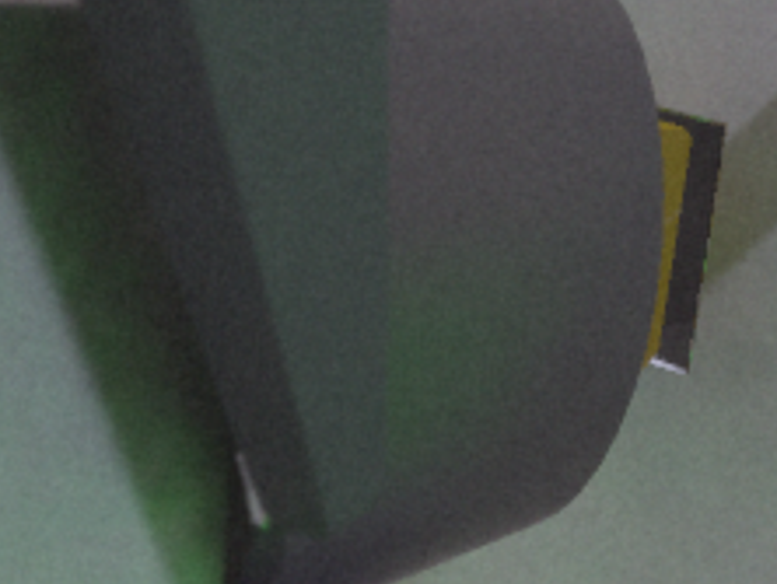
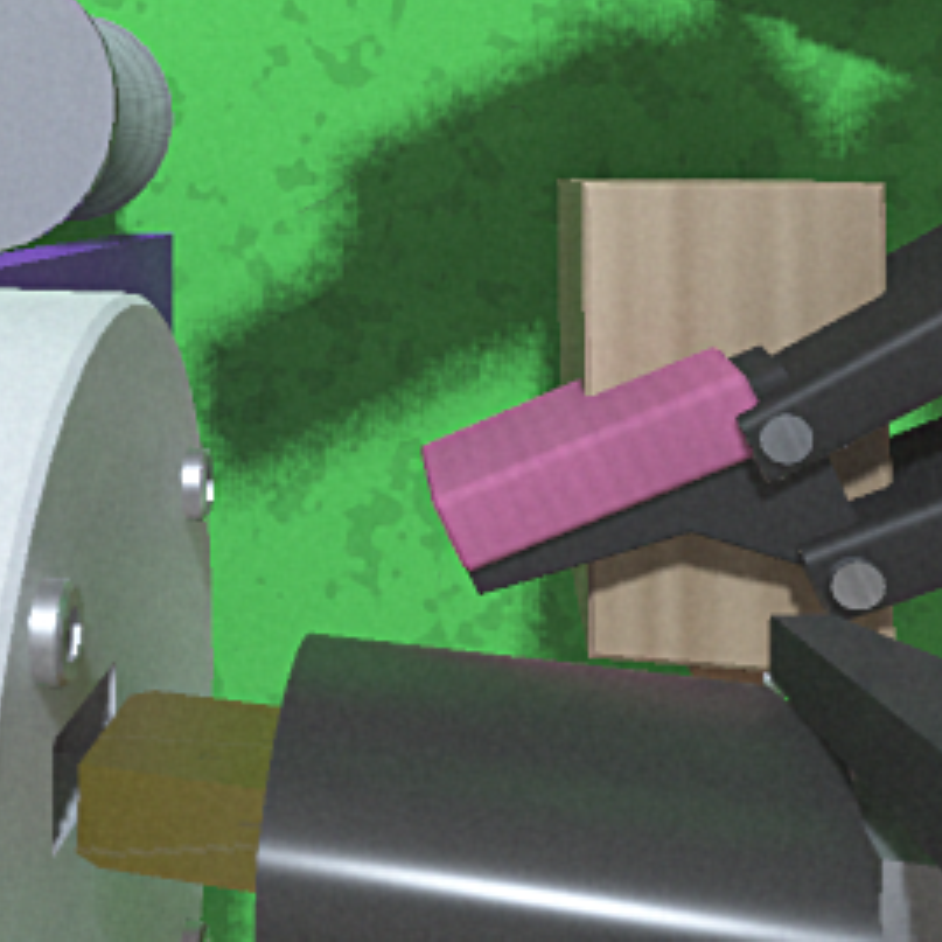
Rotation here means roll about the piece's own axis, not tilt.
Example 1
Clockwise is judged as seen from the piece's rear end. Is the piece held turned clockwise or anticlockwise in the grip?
Clockwise
